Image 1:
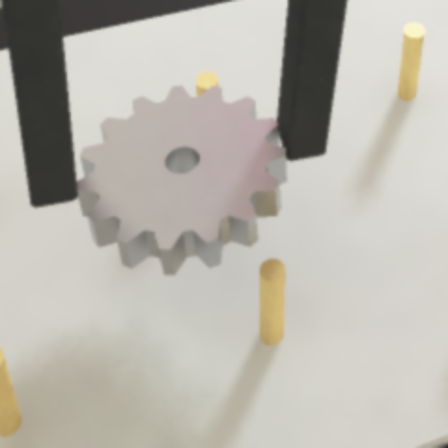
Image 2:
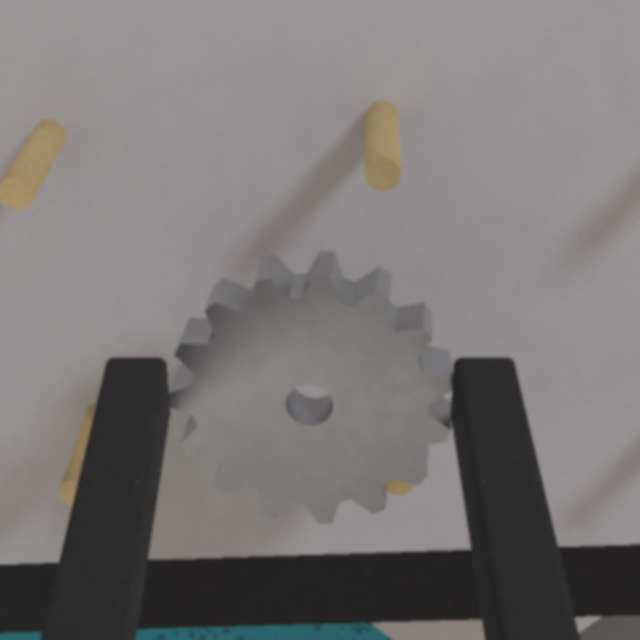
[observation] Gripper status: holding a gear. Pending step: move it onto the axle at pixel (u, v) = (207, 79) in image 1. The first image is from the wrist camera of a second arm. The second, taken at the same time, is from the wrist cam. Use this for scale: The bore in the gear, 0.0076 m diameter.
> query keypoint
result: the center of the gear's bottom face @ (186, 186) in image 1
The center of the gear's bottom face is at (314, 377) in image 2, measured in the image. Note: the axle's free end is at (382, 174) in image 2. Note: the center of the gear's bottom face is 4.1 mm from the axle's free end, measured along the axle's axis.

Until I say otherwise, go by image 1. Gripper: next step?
Swing the gear's tail end 3° to the right, pivoting on its leading end. Shift the gear 6 mm to the right and 35 mm away from the viewer. Then push it straight on.
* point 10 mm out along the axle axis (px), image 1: (205, 52)
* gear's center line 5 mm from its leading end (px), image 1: (184, 171)
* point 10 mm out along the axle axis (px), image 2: (382, 200)
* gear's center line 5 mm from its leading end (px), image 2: (311, 392)
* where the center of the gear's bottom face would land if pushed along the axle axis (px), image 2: (315, 365)
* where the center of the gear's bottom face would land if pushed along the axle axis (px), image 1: (187, 197)
